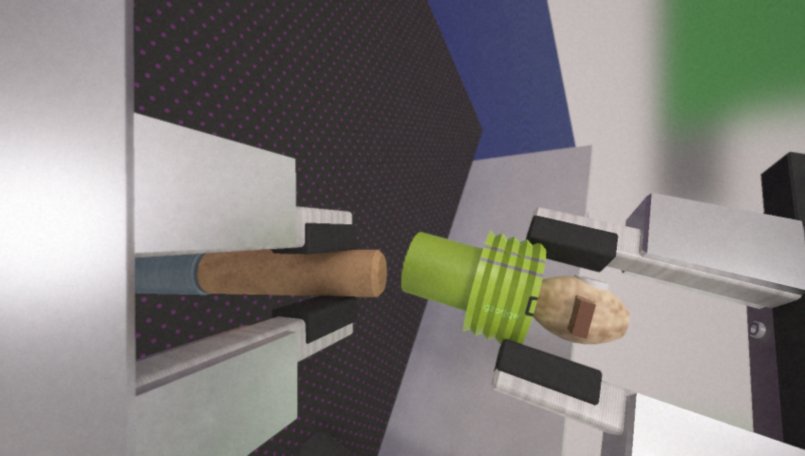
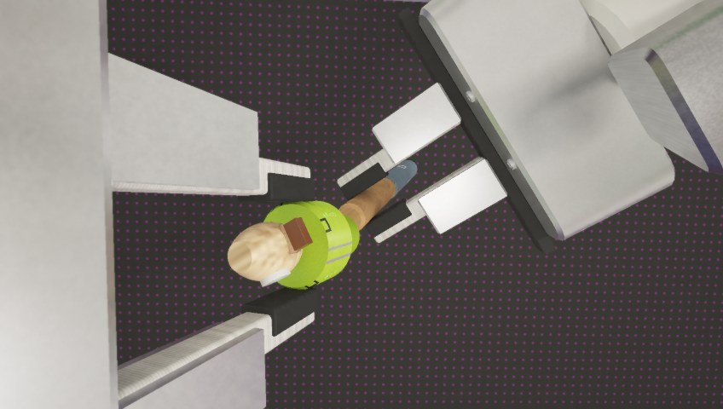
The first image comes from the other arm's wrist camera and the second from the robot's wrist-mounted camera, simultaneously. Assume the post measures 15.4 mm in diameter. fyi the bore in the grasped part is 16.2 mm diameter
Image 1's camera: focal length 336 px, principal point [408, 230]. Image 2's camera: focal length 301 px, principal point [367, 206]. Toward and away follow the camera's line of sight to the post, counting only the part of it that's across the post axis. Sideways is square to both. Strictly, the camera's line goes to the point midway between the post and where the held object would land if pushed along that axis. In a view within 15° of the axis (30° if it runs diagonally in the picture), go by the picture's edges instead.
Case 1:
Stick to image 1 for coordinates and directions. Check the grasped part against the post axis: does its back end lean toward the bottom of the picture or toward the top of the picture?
Down

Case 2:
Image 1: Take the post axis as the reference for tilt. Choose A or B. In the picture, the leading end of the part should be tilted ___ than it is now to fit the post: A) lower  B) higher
A

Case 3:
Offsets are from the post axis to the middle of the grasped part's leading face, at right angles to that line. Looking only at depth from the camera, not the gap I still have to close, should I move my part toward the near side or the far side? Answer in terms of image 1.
Toward the near side.

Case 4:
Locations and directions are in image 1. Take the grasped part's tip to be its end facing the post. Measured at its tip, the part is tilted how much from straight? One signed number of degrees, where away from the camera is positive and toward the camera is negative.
+6°

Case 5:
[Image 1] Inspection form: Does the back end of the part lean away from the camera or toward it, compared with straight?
The back end leans 6° toward the camera.
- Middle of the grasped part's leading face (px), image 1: [412, 261]
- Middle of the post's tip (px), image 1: [382, 273]
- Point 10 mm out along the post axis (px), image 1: [412, 273]
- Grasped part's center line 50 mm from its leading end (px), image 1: [571, 308]
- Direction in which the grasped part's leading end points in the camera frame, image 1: [-0.93, -0.25, 0.28]
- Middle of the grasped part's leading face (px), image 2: [340, 235]
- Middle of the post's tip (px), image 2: [349, 218]
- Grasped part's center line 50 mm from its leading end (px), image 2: [271, 250]
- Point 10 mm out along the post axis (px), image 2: [341, 225]
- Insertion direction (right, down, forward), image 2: [0.34, -0.30, 0.89]
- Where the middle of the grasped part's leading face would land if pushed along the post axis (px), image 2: [347, 228]
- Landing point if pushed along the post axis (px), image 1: [385, 261]
